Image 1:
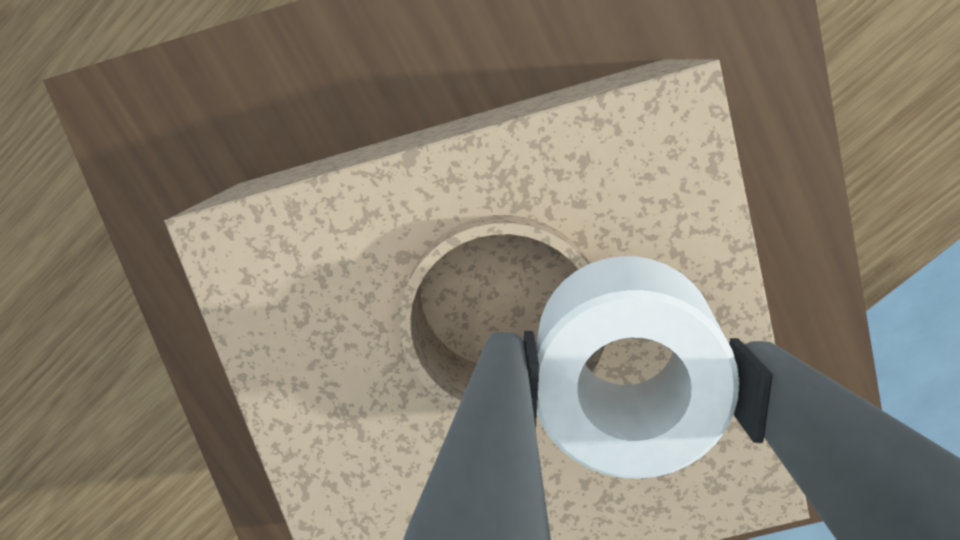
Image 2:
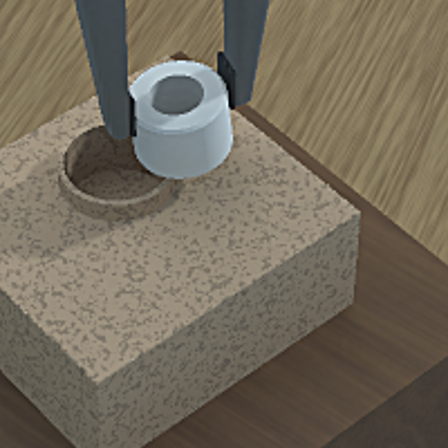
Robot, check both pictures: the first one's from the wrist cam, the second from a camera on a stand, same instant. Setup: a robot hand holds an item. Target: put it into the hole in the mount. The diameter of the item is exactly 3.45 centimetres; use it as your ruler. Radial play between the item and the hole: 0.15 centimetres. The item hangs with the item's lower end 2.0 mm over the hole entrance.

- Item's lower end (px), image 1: (625, 340)
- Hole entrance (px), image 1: (503, 325)
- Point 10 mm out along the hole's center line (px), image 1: (504, 343)
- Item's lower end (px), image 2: (183, 141)
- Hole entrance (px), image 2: (117, 161)
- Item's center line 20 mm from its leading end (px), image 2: (177, 102)
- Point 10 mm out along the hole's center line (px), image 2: (116, 140)
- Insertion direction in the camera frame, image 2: [0.01, 0.72, 0.69]
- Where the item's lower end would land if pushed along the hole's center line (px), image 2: (183, 145)
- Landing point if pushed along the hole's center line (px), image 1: (623, 337)
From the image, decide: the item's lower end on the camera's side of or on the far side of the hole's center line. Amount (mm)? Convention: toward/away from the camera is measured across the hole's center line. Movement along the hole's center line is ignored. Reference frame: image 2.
Far side, 6.9 mm
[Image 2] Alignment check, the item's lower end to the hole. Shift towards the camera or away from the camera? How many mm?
Towards, 6.9 mm
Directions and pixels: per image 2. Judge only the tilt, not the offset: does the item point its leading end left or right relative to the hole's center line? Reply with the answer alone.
Right
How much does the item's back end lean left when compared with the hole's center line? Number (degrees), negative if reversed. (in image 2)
+6
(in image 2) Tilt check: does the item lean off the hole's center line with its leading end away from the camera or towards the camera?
Away
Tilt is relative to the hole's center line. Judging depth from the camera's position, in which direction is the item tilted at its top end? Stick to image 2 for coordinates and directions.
Toward the camera's position
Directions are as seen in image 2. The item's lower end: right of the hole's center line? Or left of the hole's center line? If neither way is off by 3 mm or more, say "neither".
Right
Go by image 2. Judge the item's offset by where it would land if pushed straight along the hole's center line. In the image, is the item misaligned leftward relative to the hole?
No
